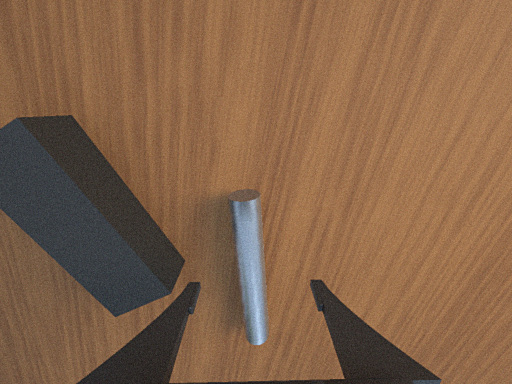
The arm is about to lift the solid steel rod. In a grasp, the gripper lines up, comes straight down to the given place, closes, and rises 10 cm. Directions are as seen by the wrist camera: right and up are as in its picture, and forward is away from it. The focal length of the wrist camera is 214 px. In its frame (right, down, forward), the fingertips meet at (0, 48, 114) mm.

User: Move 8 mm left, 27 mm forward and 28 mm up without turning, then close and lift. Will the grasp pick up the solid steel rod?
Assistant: No.

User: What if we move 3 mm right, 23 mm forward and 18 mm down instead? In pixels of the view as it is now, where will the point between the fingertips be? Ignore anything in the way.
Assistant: (260, 296)

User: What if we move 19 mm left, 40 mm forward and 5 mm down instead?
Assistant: (228, 267)

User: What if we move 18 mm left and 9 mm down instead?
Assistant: (221, 300)

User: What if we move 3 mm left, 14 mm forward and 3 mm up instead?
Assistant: (250, 268)
